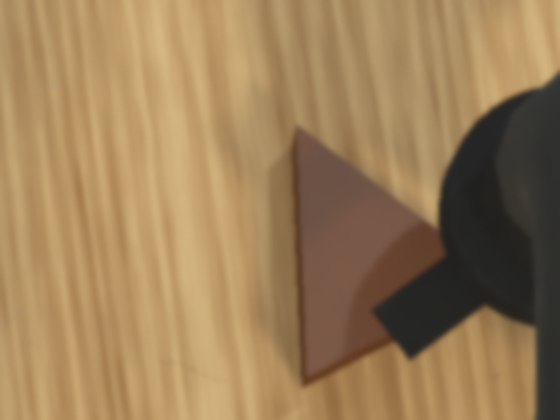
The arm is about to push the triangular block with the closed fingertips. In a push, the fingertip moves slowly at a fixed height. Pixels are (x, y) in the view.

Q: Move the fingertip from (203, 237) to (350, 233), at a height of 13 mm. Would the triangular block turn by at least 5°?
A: Yes

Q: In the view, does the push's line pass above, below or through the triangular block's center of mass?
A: Above it

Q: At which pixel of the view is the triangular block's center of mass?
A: (364, 267)

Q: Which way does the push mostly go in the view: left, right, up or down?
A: right
